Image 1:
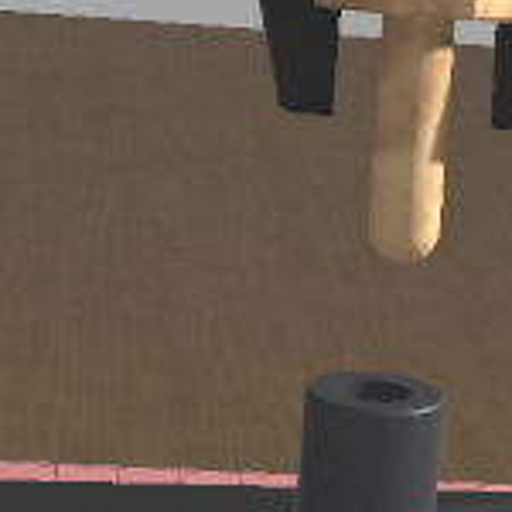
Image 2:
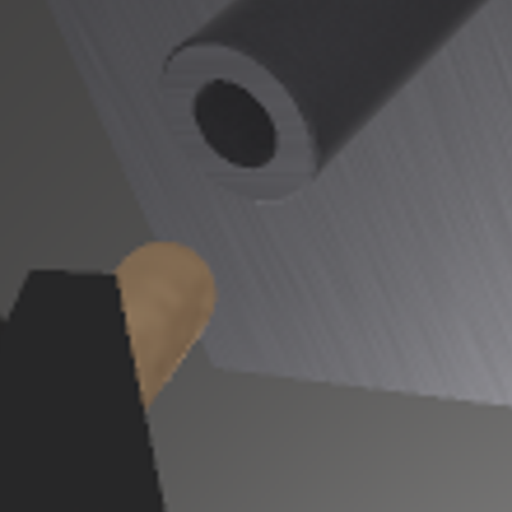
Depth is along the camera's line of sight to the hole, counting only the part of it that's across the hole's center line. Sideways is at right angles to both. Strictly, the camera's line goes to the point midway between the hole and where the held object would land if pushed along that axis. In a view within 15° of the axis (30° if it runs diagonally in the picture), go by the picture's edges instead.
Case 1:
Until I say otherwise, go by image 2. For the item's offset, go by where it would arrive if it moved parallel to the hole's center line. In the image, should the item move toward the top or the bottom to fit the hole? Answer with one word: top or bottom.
top
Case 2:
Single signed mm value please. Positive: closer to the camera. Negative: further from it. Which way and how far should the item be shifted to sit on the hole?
-0.8
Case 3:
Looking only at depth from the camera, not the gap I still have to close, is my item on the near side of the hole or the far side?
It's on the near side.
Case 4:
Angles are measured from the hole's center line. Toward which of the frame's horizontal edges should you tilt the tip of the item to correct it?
Toward the bottom edge
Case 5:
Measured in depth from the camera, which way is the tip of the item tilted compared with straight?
Away from the camera
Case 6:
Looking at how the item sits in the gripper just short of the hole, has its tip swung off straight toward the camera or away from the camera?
Its tip has swung 4° away from the camera.
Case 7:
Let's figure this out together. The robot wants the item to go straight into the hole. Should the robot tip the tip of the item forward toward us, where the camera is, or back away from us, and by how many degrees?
Forward toward us, 4 degrees.
